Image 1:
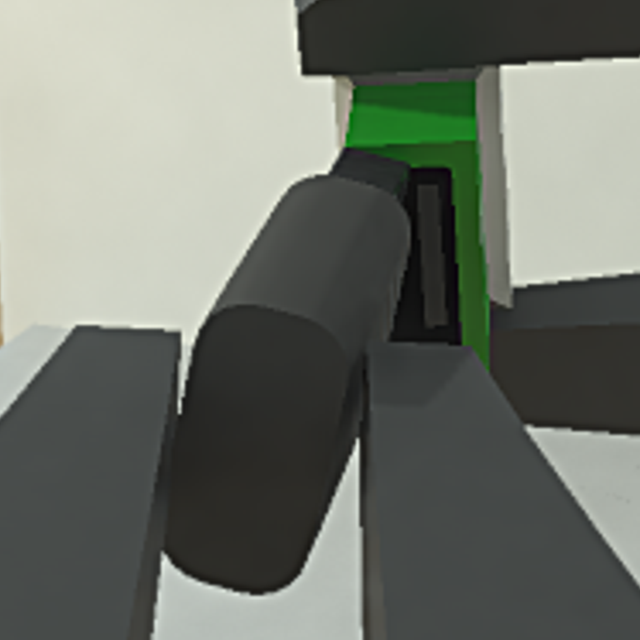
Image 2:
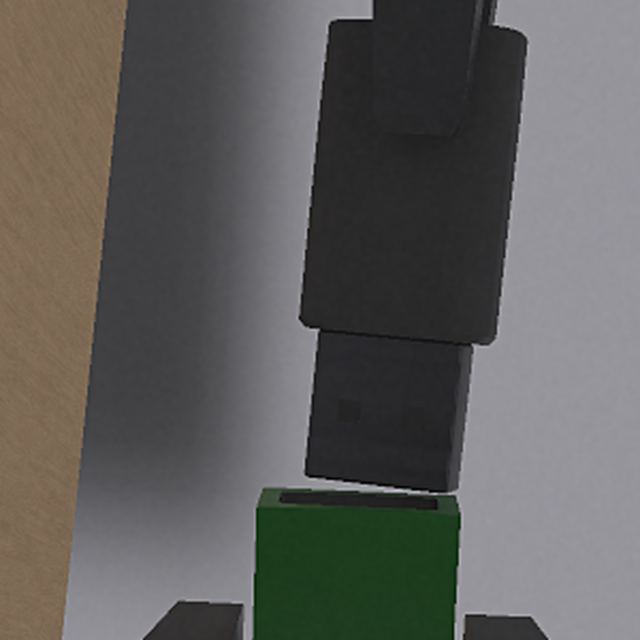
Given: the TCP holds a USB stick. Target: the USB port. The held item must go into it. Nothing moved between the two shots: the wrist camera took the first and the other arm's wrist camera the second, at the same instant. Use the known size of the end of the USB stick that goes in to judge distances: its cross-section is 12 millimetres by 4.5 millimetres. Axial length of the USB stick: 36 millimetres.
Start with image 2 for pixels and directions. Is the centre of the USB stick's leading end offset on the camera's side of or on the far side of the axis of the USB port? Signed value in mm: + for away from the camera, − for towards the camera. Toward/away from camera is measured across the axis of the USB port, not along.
4

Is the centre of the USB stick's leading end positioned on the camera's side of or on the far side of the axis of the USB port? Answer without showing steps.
Far side

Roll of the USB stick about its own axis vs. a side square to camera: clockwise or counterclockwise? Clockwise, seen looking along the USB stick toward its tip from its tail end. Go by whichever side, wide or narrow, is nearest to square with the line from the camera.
Clockwise

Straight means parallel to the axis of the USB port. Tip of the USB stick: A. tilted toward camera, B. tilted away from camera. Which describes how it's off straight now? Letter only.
A

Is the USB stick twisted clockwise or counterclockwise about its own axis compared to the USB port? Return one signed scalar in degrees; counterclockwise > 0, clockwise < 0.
-16

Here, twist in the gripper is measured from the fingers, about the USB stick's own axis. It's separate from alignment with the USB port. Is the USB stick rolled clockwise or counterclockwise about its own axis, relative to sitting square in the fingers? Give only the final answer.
Clockwise

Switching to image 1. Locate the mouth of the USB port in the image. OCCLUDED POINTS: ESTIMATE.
[417, 261]

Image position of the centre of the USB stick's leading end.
[357, 242]

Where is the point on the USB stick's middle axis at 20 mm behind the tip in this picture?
[304, 346]

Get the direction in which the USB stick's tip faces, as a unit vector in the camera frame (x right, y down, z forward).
[0.20, -0.26, 0.94]

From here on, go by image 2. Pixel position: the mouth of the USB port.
[359, 500]

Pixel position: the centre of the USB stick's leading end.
[380, 484]

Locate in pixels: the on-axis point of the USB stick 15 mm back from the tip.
[400, 299]

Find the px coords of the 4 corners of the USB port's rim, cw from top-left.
[281, 491], [437, 498], [439, 510], [278, 503]

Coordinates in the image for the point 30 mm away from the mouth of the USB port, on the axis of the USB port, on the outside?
[376, 111]

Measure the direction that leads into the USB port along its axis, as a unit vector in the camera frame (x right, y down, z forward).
[-0.04, 0.98, 0.20]

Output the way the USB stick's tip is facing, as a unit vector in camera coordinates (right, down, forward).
[-0.10, 0.99, 0.10]

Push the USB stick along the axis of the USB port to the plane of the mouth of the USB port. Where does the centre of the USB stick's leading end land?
[380, 493]

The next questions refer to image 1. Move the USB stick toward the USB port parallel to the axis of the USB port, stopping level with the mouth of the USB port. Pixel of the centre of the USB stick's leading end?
[358, 238]
